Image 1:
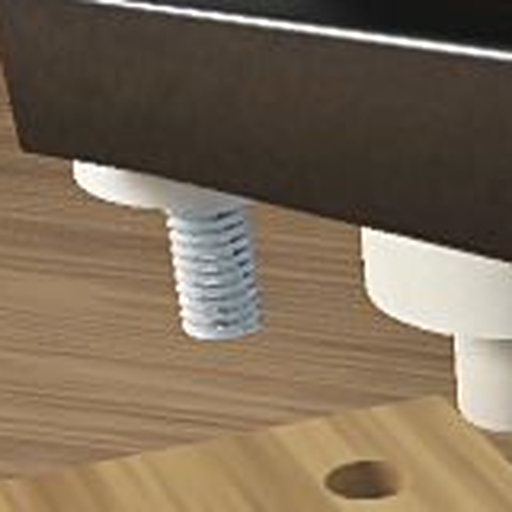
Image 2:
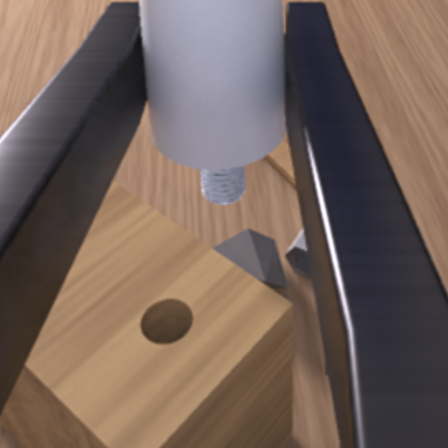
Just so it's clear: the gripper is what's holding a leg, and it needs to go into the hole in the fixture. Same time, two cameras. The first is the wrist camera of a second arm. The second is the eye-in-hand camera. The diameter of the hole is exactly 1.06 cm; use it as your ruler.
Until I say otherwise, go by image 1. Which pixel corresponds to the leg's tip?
(222, 326)
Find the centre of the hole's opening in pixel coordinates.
(368, 479)
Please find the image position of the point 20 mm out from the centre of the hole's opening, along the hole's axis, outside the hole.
(352, 319)
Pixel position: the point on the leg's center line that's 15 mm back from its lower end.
(205, 204)
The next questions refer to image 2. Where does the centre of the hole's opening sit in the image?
(166, 320)
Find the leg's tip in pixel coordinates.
(223, 189)
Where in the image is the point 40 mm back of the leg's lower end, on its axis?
(214, 41)
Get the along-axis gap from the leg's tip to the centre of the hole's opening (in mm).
11 mm
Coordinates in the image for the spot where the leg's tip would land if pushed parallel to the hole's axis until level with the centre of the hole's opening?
(226, 224)
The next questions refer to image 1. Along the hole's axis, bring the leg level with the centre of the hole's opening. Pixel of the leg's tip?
(234, 409)
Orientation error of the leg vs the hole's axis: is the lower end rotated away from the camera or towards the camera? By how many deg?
0 degrees
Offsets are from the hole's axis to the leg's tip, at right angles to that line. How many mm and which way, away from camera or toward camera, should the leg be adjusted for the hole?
23 mm toward the camera.
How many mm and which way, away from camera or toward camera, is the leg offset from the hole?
23 mm away from the camera.
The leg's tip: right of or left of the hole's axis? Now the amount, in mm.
left, 15 mm
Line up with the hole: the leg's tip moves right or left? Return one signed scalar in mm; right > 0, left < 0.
15
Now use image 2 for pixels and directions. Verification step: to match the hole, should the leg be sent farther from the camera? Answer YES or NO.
NO
